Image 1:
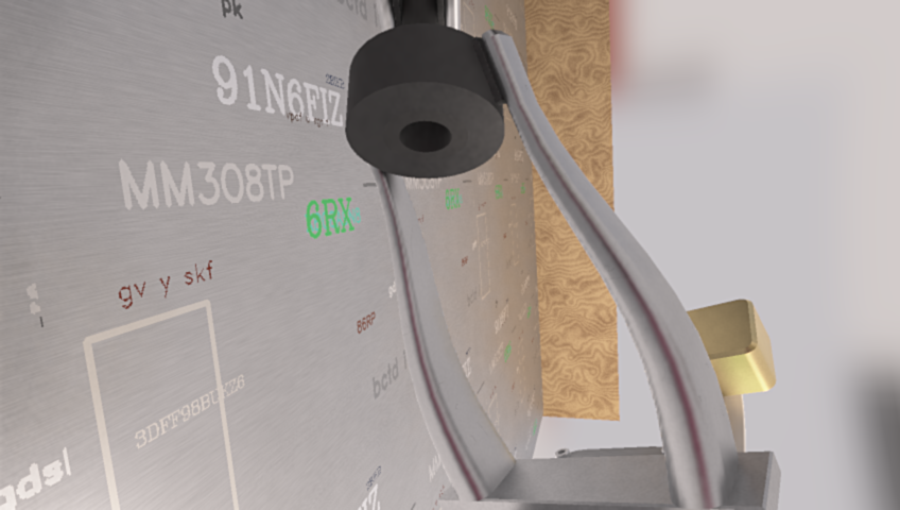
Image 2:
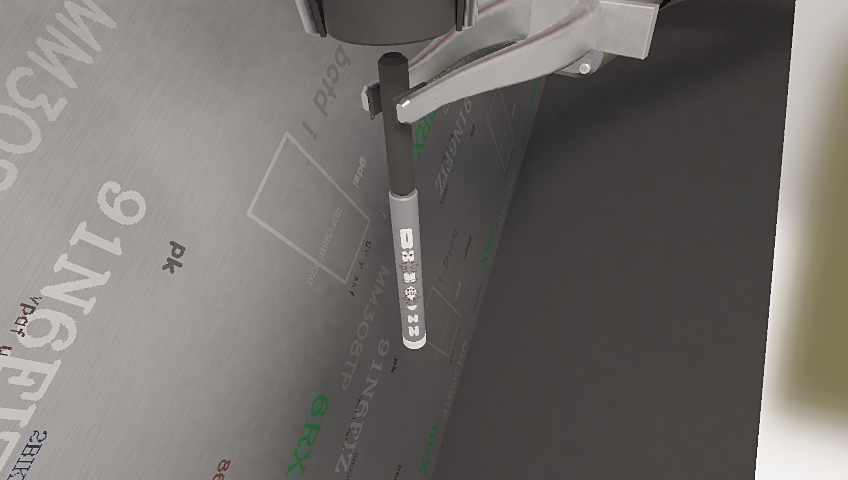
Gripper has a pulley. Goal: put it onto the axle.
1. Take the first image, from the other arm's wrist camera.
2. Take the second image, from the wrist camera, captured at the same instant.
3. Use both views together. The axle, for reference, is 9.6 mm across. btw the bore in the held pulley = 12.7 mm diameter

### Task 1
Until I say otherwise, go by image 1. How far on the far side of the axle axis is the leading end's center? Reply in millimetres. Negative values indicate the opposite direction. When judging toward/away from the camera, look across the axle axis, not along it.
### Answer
+1

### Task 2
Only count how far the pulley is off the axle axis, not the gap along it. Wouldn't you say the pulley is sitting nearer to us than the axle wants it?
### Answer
No
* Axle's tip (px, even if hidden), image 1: (420, 53)
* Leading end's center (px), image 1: (425, 81)
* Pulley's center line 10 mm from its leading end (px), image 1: (425, 113)
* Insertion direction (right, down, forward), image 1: [-0.02, -0.92, 0.38]
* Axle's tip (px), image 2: (392, 54)
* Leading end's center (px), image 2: (391, 27)
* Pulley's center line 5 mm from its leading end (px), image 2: (389, 9)
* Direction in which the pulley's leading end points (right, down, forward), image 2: [0.03, 0.78, 0.62]
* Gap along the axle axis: 9 mm
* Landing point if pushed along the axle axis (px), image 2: (393, 56)
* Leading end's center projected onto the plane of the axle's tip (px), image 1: (425, 55)
